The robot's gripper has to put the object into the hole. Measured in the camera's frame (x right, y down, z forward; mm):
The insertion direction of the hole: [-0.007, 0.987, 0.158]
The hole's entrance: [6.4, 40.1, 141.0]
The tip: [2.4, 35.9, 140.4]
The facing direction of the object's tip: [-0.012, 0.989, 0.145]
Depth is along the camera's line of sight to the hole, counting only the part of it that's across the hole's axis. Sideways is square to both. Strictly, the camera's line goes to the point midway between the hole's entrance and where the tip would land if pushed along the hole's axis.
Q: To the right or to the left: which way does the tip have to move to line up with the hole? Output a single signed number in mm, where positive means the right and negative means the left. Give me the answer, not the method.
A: 4.1
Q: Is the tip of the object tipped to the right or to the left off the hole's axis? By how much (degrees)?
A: 0 deg
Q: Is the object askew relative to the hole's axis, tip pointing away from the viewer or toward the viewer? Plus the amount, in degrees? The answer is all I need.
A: 1 deg toward
